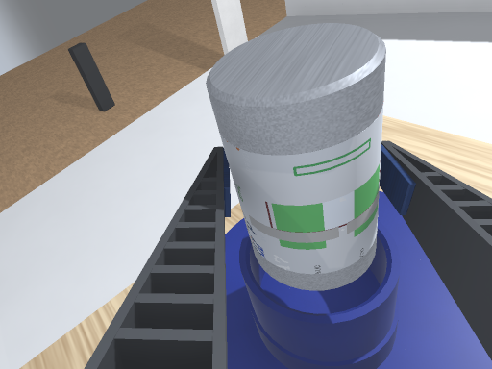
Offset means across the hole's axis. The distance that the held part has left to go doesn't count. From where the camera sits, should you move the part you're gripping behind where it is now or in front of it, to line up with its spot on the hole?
Behind

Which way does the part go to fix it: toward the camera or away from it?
Away from the camera, 1 mm.
